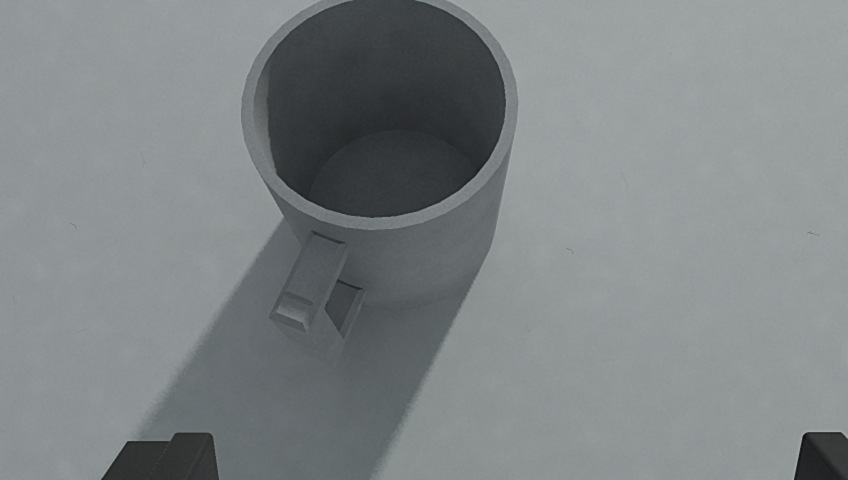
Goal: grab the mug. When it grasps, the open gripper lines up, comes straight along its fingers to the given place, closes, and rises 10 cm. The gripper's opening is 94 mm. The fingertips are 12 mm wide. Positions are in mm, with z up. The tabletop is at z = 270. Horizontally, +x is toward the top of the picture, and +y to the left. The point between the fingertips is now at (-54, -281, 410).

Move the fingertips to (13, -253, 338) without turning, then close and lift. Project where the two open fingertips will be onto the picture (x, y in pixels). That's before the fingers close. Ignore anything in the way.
(220, 240) and (538, 237)

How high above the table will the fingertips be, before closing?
68 mm

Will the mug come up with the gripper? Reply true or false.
true
